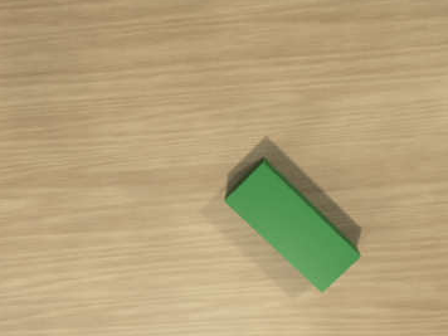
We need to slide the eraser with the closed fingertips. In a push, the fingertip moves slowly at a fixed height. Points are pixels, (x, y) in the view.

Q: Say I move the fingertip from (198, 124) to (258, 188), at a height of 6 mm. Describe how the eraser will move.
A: It slides along with almost no turn.
